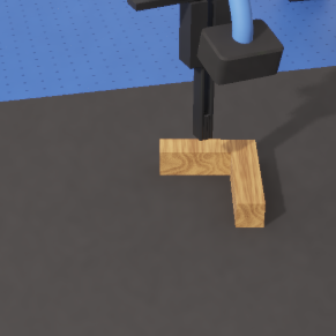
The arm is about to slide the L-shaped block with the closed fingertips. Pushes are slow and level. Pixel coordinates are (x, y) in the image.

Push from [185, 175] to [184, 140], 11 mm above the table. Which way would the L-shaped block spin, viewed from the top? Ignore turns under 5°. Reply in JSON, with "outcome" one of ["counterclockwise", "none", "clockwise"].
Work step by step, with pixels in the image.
In the image, it goes mostly up.
The center of mass is at [226, 171].
The push's line passes left of the center of mass.
Pushing up, left of the center of mass, turns it clockwise.
Answer: {"outcome": "clockwise"}
